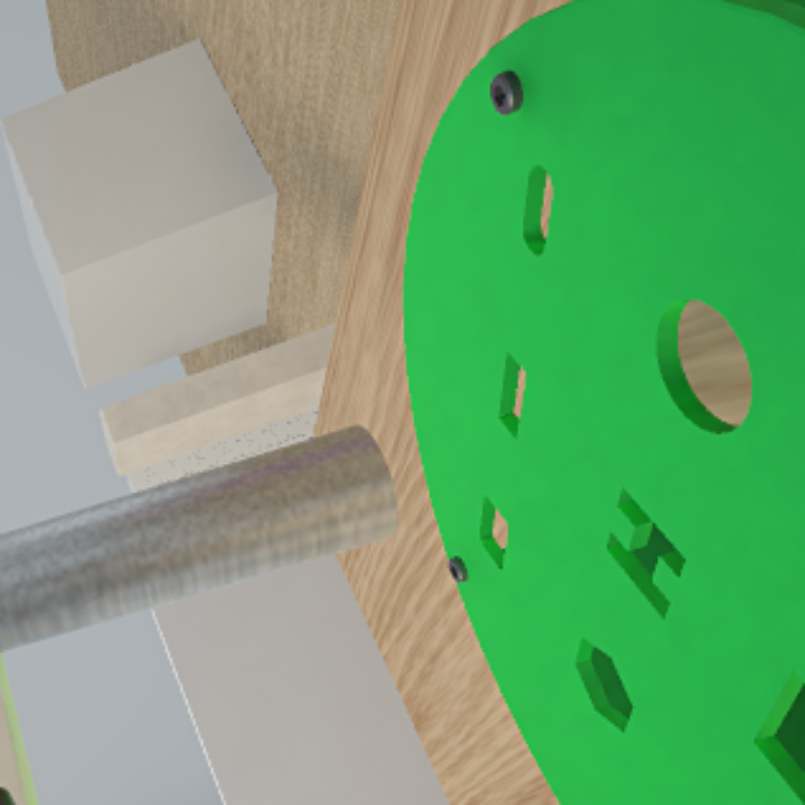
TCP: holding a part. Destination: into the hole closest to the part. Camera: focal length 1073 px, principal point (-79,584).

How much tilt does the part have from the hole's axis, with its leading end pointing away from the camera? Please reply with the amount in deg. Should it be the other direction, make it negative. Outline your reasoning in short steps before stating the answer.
If it were straight, the part would be seen about 75° from end-on
It's seen about 73° from end-on
Its back end leans 75 - 73 = 2° closer to the camera, so its leading end points farther from the camera
=> 2
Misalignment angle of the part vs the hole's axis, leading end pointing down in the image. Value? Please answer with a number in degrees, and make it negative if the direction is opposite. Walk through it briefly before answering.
Leading end at (371,481)
50 mm back along its center line: (19,587)
If it were straight, that would be at (23,599)
The difference has a component of 12.9 px up in the image
At about 7.05 px/mm, that's 12.9 / 7.05 = 1.8 mm
Its back end leans asin(1.8 / 50) = 2° that way, so its leading end points down in the image
=> 2
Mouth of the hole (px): (701,367)
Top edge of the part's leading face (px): (353,425)
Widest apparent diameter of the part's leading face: 118 px
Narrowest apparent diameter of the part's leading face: 38 px
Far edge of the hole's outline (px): (663,380)
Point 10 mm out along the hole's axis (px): (623,393)
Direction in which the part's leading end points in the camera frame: [0.95, -0.29, -0.10]
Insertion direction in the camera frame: [0.94, -0.33, -0.13]
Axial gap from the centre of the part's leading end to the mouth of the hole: 44.1 mm
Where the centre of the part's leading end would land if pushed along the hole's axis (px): (706,367)
